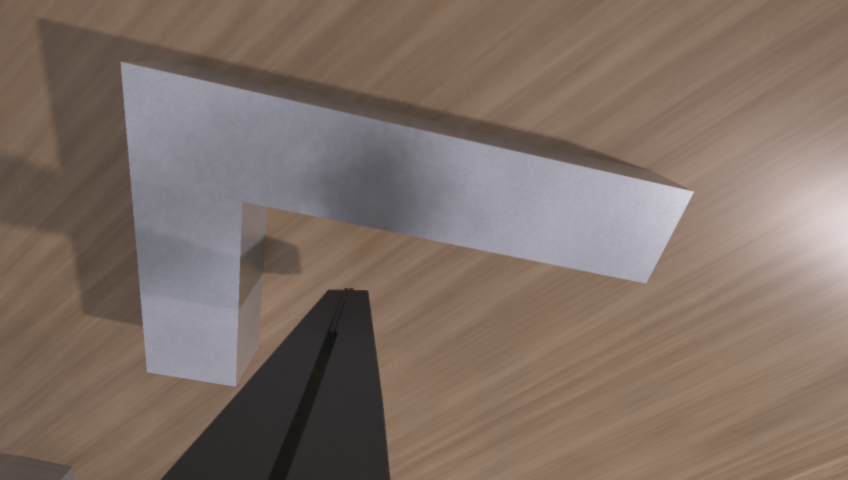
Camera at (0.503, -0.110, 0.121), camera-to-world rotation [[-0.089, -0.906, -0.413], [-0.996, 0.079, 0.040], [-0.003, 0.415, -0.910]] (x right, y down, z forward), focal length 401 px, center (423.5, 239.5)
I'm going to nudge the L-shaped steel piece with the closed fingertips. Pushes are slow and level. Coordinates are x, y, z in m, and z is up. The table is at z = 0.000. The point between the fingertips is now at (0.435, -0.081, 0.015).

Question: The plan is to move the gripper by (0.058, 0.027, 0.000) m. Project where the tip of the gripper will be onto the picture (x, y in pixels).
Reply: (208, 117)

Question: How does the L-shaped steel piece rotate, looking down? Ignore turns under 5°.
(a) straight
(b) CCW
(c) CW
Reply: c

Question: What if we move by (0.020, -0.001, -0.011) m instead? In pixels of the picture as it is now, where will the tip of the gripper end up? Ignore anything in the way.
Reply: (348, 230)

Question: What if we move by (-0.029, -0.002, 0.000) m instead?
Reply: (370, 373)

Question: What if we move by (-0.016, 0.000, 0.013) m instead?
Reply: (351, 371)

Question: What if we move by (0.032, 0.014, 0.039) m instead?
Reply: (214, 282)

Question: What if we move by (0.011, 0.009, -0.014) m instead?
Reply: (325, 252)
